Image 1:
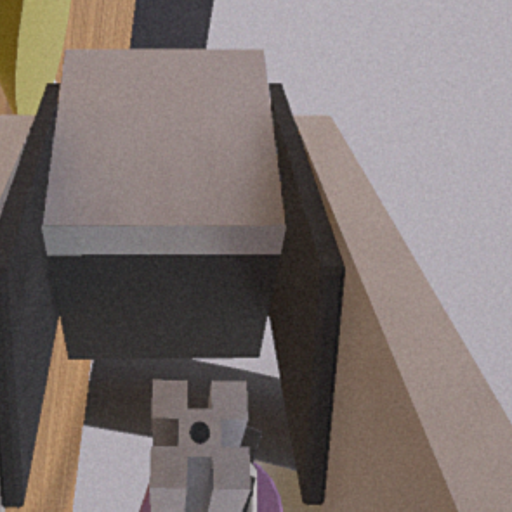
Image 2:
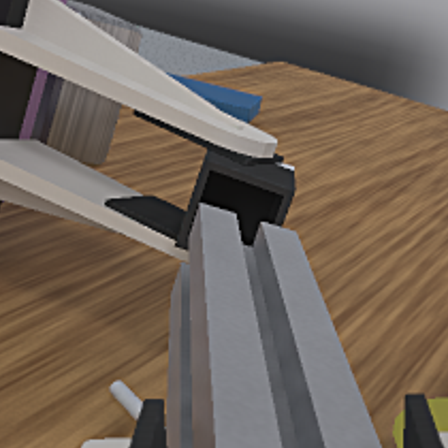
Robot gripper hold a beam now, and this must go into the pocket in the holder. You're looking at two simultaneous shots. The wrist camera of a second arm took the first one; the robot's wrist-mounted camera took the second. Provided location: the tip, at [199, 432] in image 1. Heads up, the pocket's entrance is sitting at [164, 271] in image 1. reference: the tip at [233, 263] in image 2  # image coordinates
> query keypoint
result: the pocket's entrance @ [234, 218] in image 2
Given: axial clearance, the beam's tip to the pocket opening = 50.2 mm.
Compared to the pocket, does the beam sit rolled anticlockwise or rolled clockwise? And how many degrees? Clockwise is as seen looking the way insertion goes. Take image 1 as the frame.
1.3° anticlockwise

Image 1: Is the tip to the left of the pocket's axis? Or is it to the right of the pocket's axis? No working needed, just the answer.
right

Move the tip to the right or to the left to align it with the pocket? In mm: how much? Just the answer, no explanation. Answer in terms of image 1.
5.5 mm left

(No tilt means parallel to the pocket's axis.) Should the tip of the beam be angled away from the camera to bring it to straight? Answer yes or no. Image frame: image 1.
yes

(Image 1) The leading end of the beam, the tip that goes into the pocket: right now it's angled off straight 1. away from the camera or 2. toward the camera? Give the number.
2

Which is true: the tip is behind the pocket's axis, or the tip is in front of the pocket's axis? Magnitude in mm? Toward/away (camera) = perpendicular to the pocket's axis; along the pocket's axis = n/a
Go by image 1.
0.4 mm behind

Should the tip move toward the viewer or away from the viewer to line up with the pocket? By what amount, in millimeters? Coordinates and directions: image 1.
0.4 mm toward

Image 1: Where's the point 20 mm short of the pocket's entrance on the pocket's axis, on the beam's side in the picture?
[164, 349]

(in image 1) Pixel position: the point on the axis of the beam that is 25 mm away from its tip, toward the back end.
[195, 467]

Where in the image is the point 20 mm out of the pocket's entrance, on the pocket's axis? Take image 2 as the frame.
[230, 244]

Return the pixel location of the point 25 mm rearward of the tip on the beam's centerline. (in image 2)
[242, 324]

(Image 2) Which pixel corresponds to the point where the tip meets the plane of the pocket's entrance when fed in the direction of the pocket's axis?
[243, 193]

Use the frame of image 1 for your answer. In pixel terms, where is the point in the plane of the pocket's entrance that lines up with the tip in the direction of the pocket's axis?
[214, 271]
